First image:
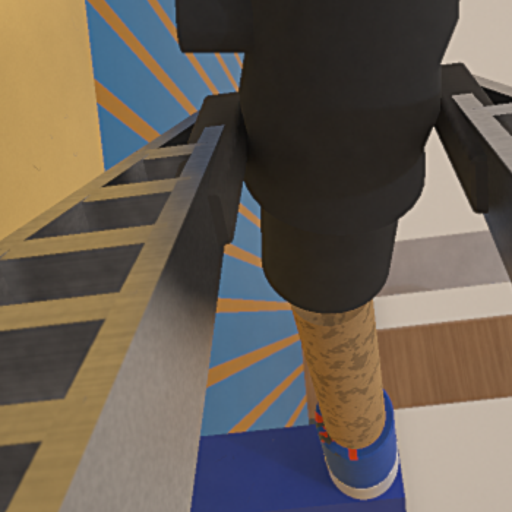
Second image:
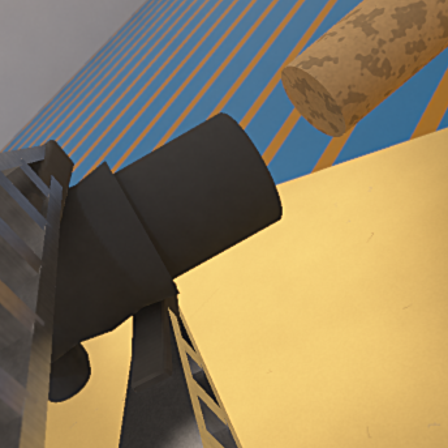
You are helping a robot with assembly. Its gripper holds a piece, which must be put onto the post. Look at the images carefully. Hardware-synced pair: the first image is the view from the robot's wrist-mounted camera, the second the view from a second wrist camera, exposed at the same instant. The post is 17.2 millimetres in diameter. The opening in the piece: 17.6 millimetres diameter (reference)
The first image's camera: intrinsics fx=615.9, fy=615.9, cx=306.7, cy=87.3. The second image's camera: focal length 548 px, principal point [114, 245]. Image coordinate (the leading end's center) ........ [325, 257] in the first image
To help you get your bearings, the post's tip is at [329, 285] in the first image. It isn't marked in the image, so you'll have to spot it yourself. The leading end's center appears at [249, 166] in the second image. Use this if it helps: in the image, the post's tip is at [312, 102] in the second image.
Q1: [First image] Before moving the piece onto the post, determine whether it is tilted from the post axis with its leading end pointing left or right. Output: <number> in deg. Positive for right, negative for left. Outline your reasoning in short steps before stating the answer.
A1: Leading end at [325, 257]
50 mm back along its center line: [346, 8]
If it were straight, that would be at [282, 32]
The difference has a component of 68.5 px right
At about 7.95 px/mm, that's 68.5 / 7.95 = 8.6 mm
Its tail end leans asin(8.6 / 50) = 10° that way, so its leading end points left
Answer: -10
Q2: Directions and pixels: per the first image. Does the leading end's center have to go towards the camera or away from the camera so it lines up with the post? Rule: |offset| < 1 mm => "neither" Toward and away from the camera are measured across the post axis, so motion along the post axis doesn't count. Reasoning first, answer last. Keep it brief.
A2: The first image: leading end at [325, 257], post at [329, 285]
The second image: leading end at [249, 166], post at [312, 102]
Let g be the gap along the axis, d the offset away from the first image's camera, and s the offset to the right in the first image
s ≈ 0.3 mm
In the first image it looks 4.7 mm out along the axis: 0.51 g + 0.86 d = 4.7
In the second image it looks 15.1 mm out along the axis: 0.93 g + 0.34 d - 0.13 s = 15.1
Solving: g = 18.2 mm, d = -5.3 mm
Answer: Away
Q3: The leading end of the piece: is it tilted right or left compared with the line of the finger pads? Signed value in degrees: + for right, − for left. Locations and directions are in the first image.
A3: -9
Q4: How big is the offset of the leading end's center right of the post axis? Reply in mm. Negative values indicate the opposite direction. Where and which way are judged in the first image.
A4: 0.3
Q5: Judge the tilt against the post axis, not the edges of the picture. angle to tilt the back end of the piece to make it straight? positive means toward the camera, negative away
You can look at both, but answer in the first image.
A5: +4°
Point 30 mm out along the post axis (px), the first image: [311, 193]
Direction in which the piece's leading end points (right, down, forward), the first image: [-0.04, 0.81, 0.59]
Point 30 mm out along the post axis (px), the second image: [192, 203]
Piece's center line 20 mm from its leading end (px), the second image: [155, 219]
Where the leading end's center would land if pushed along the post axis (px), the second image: [326, 101]
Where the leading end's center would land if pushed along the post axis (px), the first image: [335, 309]
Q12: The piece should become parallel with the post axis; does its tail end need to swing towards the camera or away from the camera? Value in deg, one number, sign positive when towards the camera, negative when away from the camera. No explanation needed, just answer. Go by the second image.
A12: 0
